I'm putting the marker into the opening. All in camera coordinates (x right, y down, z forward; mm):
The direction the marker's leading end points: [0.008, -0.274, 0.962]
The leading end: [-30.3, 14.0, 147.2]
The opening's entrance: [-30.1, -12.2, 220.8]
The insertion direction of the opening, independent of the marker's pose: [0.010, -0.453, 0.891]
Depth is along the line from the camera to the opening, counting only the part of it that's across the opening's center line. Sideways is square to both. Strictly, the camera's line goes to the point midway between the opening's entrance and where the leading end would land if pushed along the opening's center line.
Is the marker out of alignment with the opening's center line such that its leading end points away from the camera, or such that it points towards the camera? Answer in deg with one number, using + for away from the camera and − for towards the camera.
10
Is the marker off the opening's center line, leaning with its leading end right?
yes
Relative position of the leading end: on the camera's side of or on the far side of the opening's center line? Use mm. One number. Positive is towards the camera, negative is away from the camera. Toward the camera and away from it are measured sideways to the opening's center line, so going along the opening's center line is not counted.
10
